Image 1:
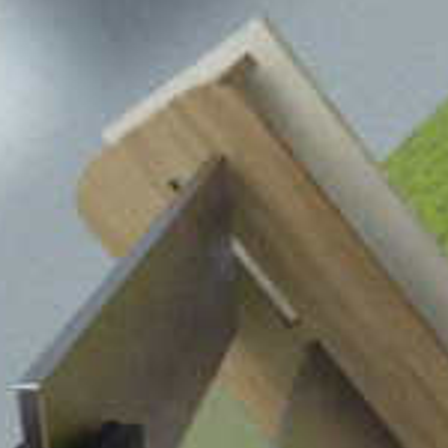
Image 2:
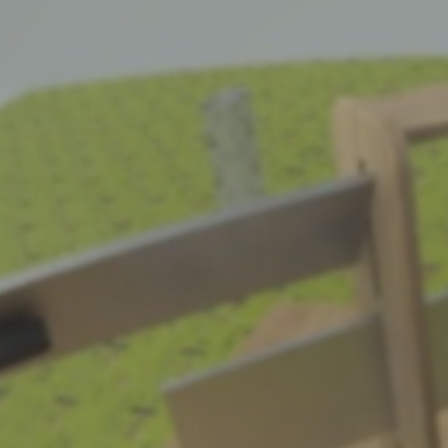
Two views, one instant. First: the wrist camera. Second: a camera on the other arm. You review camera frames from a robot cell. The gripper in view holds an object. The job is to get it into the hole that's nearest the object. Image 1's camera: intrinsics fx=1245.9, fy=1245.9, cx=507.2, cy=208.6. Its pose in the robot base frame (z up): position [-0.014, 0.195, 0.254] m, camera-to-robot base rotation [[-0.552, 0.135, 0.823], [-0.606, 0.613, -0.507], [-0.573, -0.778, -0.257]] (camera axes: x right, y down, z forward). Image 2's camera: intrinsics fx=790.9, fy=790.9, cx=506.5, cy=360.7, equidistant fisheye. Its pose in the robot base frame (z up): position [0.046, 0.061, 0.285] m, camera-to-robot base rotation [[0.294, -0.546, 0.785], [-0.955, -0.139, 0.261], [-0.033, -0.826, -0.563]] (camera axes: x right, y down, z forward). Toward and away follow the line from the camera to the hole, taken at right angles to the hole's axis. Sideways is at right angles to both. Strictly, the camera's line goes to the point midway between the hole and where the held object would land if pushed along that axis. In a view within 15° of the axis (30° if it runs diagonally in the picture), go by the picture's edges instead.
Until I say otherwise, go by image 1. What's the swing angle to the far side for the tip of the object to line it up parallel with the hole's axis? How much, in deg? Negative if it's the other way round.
0.6
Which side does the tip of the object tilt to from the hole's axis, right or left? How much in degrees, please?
Right, 0.3°
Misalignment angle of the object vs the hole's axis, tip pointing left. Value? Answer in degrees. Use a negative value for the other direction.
-0.3
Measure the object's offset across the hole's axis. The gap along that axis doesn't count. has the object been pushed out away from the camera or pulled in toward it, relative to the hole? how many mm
pulled in toward the camera, 0.8 mm
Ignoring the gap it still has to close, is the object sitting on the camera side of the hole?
Yes
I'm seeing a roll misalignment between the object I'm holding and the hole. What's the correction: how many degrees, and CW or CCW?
35.0° CCW
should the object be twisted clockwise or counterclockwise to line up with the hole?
counterclockwise
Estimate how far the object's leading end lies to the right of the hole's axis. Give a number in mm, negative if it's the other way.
-2.1
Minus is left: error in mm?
-2.1 mm
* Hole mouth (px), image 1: (236, 252)
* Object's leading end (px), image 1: (225, 243)
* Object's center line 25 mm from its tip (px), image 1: (184, 307)
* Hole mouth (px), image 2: (369, 230)
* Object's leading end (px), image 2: (365, 220)
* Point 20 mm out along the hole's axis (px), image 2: (270, 259)
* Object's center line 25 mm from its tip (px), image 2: (239, 256)
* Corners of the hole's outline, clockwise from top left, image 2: (358, 156), (363, 160), (381, 300), (375, 294)
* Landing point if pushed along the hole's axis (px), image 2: (368, 219)
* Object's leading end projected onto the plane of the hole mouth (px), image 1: (226, 242)
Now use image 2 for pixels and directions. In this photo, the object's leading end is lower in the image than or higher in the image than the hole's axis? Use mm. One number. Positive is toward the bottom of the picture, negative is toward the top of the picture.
-2.1
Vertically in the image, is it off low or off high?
High
